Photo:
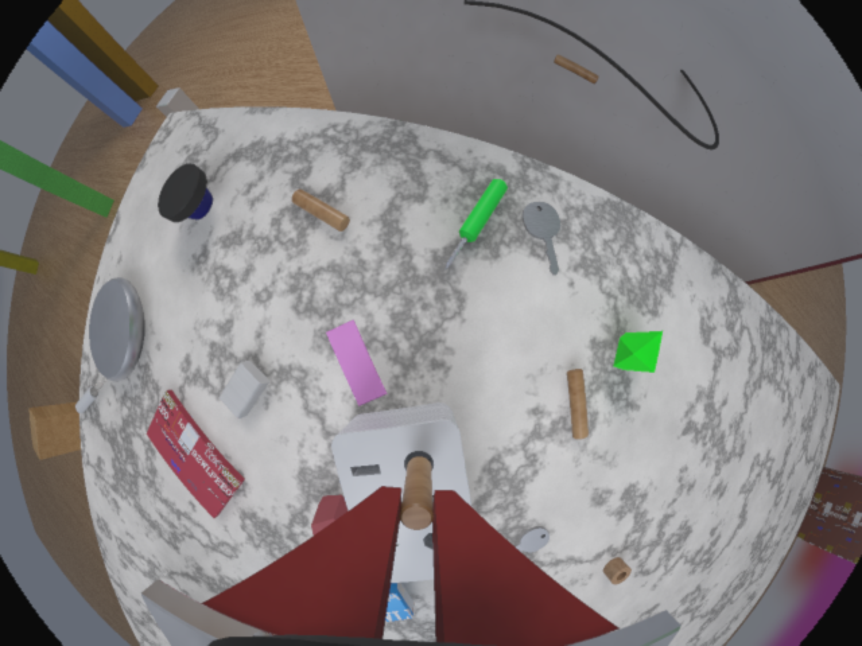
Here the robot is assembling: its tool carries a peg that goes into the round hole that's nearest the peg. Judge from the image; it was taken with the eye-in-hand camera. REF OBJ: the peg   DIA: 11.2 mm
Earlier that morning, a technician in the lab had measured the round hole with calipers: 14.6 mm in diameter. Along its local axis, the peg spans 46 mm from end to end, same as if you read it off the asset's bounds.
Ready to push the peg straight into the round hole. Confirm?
Yes. It's lined up and straight, so guide it straight in.
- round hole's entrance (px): (418, 464)
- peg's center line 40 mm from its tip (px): (416, 510)
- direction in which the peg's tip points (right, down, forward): [-0.01, 0.07, 1.00]
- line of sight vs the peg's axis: 23°
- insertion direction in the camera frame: [-0.01, 0.07, 1.00]
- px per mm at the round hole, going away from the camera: 1.8
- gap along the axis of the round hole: 5 mm
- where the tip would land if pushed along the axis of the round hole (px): (419, 462)
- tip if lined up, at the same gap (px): (418, 468)
